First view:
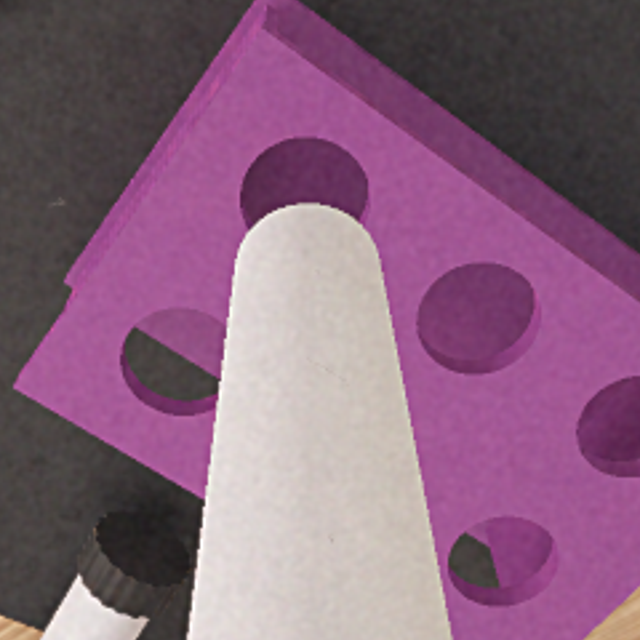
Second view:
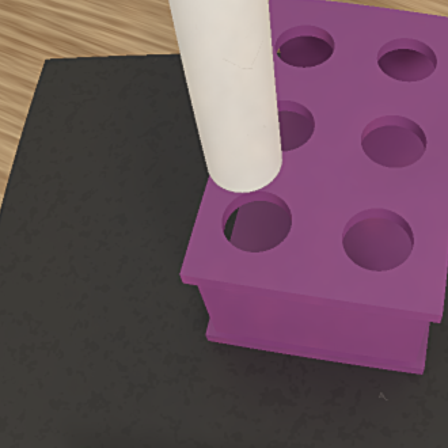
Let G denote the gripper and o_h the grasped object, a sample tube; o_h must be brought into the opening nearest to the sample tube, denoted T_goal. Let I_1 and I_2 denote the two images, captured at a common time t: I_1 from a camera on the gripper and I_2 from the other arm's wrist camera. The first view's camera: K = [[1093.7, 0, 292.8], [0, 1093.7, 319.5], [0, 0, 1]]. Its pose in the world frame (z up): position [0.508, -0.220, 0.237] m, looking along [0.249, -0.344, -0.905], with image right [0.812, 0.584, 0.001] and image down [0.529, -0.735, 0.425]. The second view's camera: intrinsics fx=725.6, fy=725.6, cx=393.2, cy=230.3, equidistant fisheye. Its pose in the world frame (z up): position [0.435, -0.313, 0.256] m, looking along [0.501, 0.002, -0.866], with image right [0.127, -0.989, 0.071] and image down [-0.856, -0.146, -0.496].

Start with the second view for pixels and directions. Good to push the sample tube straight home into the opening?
Yes. It's lined up and straight, so guide it straight in.
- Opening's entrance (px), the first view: (305, 200)
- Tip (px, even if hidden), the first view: (307, 270)
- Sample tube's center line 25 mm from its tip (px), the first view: (310, 346)
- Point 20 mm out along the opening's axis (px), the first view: (306, 242)
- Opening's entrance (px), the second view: (256, 220)
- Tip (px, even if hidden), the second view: (244, 162)
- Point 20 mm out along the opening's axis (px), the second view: (250, 186)
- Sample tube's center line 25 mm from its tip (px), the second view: (235, 106)
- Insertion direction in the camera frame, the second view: [-0.07, 0.50, 0.87]
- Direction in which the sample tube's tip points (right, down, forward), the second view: [-0.07, 0.49, 0.87]
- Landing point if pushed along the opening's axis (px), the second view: (255, 221)
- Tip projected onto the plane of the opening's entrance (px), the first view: (305, 197)
